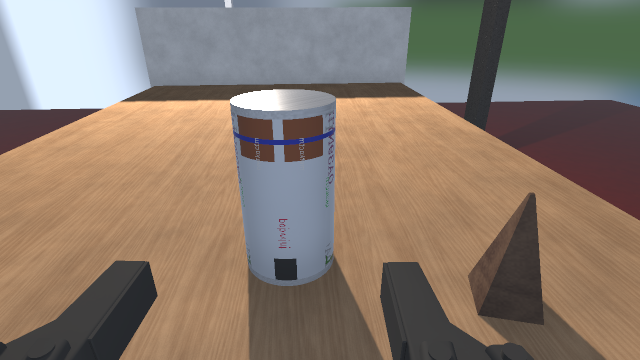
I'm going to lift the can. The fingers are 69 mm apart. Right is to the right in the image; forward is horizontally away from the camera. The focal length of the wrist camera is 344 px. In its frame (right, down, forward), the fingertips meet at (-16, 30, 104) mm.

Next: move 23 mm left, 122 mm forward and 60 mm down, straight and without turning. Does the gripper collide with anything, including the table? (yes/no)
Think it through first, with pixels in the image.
Path of the gripper's tip: (267, 279) to (264, 229)
Height above the table: 95 mm to 34 mm
After 127 mm, a finger hits the can at (317, 223).
Answer: yes

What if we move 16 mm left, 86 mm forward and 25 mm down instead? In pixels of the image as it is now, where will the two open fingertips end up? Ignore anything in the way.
(201, 209) and (324, 209)

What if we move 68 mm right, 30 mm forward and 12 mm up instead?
(368, 196) and (557, 197)

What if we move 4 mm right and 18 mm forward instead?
(187, 243) and (383, 244)

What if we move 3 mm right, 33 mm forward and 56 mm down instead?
(216, 327) and (367, 328)

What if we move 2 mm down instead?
(155, 284) and (380, 285)

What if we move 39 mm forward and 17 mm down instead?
(202, 247) and (363, 248)

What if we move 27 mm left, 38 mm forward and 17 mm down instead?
(137, 250) and (299, 251)

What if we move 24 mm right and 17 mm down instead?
(239, 320) and (453, 322)
